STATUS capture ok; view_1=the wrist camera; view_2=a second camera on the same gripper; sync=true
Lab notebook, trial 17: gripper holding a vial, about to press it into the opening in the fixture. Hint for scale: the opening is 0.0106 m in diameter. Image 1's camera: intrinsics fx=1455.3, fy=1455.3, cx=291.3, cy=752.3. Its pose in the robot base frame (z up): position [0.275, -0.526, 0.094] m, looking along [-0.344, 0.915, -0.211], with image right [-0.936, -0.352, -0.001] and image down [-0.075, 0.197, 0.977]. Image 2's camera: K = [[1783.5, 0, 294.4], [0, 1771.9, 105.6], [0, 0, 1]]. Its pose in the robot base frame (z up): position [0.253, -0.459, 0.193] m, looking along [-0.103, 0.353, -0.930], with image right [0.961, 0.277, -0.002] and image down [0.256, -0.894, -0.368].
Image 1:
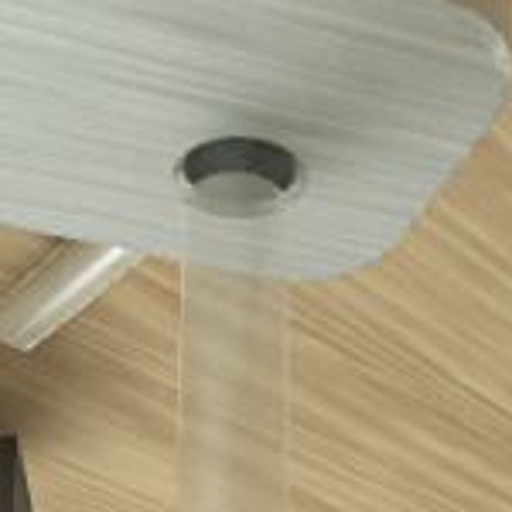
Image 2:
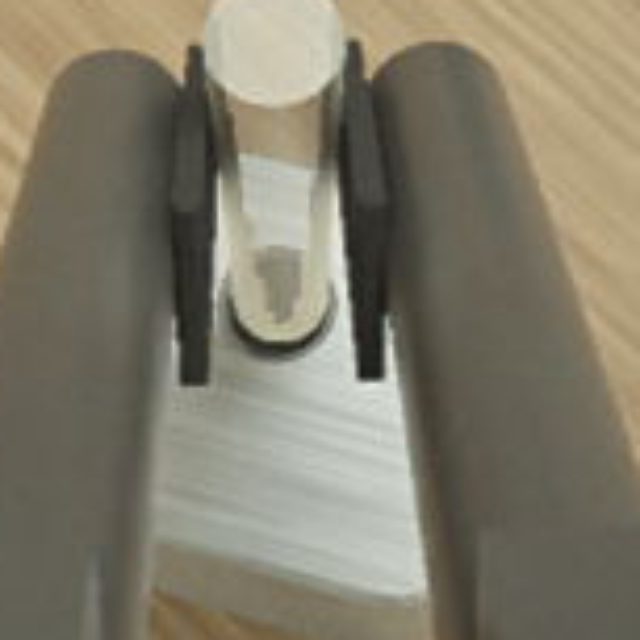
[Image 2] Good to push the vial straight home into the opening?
Yes. It's lined up and straight, so slide it straight in.
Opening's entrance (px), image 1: [240, 179]
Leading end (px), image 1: [235, 200]
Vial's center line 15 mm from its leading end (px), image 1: [234, 352]
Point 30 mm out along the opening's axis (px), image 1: [237, 488]
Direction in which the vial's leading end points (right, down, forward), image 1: [0.00, -0.98, 0.21]
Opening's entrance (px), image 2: [277, 303]
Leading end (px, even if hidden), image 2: [280, 298]
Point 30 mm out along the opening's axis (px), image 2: [273, 213]
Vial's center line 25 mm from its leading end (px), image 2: [278, 223]
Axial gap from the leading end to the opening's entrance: 2.2 mm
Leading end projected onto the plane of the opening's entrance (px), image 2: [280, 303]
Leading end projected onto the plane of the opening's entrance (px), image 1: [236, 179]
